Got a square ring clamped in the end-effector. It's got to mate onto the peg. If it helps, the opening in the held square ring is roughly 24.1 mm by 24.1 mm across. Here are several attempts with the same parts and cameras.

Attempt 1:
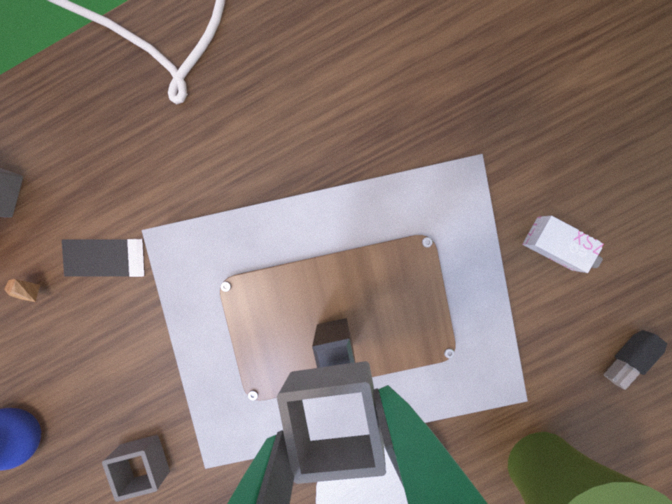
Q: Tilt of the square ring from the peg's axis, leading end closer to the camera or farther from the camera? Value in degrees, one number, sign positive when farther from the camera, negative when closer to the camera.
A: +1

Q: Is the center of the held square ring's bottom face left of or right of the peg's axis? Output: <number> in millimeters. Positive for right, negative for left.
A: +0.6

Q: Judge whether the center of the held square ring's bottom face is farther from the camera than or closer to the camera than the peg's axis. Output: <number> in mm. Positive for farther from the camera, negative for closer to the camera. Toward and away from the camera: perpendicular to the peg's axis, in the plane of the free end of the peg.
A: +2.4

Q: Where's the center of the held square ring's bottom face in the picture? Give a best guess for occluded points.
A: [335, 405]

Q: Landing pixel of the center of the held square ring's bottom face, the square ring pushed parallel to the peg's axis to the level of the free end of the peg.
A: [335, 367]

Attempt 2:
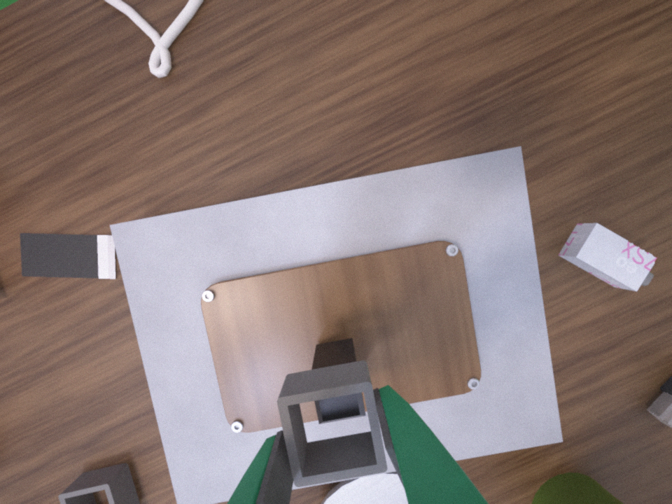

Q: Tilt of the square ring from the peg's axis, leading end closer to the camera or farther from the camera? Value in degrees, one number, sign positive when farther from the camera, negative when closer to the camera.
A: 0

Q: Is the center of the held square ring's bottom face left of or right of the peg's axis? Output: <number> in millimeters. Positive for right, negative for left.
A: -1.8

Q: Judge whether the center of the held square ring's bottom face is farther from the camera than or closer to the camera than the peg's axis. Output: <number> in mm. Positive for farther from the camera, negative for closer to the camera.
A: +1.1

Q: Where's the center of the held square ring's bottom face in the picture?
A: [333, 405]

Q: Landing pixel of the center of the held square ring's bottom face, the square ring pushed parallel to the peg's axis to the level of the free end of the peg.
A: [333, 403]

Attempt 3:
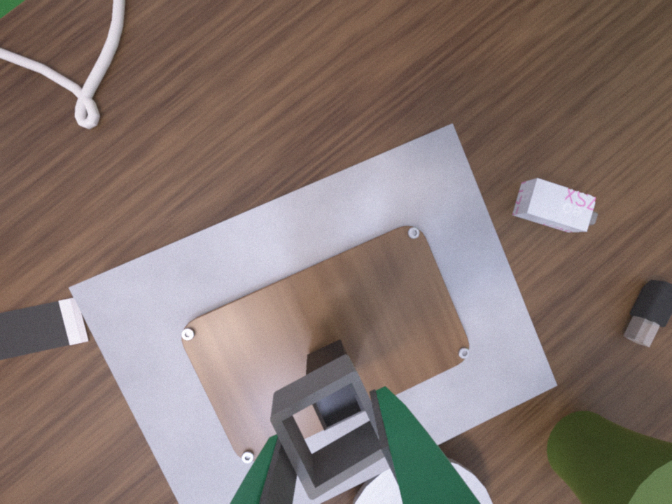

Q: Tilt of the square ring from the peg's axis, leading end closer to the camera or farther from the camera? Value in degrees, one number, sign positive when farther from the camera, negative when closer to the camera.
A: +1

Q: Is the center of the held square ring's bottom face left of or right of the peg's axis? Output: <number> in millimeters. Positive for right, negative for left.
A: -3.6

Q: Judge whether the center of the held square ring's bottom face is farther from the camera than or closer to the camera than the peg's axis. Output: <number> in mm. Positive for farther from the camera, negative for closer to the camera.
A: +0.2

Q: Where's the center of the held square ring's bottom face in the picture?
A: [327, 408]

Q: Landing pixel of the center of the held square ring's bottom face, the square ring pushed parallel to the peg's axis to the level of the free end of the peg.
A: [327, 404]

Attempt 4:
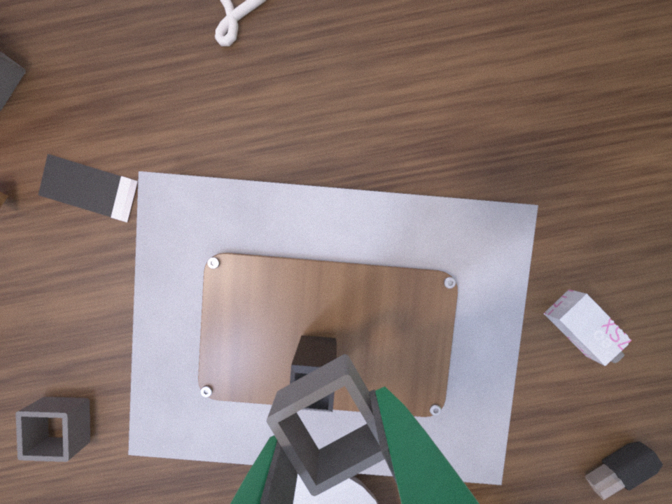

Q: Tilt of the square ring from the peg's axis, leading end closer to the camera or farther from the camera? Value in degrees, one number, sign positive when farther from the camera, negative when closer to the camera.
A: 0

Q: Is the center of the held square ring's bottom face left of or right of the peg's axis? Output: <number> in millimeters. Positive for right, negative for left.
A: +7.9

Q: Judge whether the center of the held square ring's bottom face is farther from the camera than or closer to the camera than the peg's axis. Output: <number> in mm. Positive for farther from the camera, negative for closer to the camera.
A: +0.5

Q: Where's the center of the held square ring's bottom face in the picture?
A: [331, 406]

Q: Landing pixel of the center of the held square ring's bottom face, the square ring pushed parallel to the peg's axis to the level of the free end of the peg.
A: [331, 394]

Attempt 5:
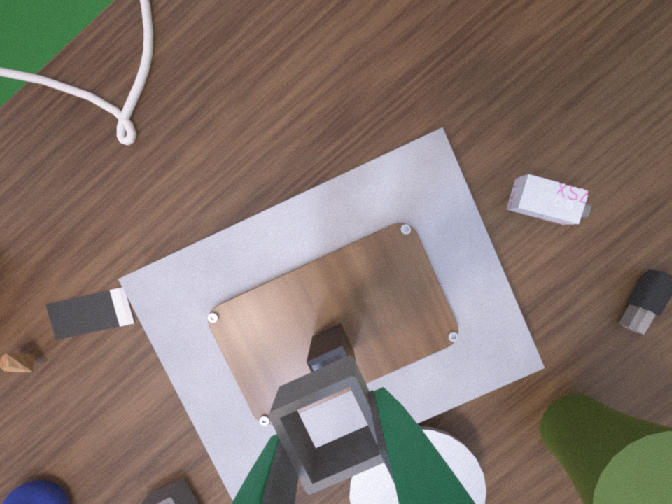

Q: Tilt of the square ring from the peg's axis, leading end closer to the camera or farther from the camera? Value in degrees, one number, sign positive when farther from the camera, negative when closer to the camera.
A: 0

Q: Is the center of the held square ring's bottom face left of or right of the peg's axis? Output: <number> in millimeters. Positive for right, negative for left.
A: 0.0

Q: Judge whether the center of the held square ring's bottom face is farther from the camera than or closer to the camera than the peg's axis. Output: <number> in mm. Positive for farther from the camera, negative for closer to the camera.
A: 0.0

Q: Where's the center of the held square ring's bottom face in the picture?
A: [331, 406]

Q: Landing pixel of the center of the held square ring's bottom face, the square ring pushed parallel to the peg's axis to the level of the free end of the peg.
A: [332, 373]

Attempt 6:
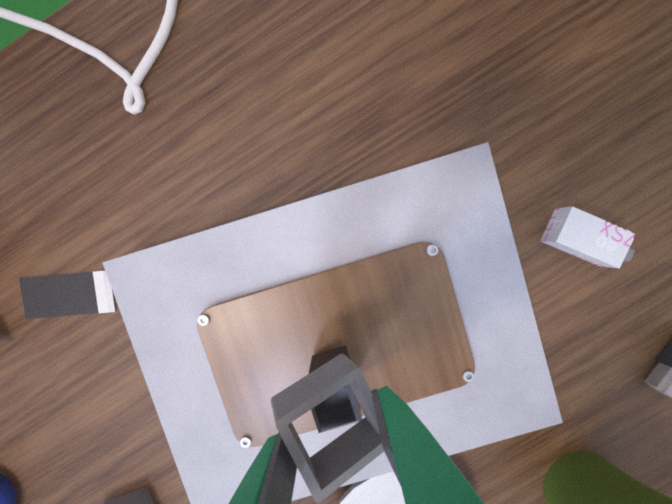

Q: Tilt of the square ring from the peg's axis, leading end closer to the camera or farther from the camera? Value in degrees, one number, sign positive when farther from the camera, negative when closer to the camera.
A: +6

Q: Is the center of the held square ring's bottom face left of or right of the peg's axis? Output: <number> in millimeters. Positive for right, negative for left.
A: -3.3

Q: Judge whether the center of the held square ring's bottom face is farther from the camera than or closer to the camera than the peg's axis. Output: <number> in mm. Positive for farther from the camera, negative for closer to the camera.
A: -3.9

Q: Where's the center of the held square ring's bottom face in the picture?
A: [325, 409]

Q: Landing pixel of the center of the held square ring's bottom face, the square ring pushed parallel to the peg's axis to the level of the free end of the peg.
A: [325, 399]

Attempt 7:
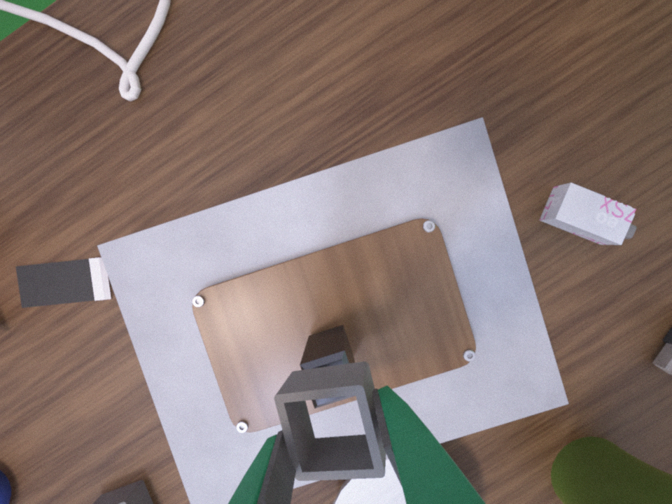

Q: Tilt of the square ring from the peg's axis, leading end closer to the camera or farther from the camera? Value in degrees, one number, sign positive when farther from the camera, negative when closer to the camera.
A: -4

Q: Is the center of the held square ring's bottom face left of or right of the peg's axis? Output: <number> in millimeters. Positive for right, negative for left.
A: +3.4

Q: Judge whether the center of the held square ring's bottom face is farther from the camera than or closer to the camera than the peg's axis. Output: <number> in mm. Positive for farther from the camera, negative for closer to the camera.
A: +6.6

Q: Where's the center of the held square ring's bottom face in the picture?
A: [337, 405]

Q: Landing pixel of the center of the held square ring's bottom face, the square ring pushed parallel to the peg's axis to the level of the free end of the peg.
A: [337, 399]

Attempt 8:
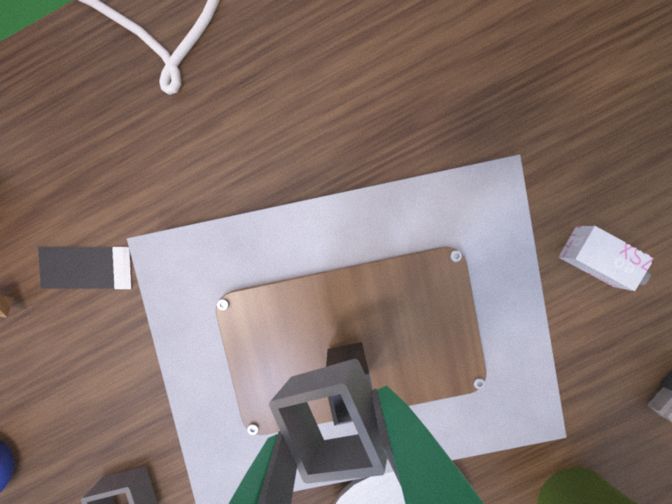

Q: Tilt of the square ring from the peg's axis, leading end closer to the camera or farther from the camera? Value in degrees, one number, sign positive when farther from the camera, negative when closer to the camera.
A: -4

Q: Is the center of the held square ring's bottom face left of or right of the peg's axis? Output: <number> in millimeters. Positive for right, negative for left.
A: -5.2

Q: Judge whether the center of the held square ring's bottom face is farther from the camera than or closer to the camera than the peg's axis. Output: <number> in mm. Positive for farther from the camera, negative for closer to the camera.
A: -4.0

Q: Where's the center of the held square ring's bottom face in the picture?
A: [338, 405]

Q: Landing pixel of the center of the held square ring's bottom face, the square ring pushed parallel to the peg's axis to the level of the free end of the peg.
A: [338, 393]
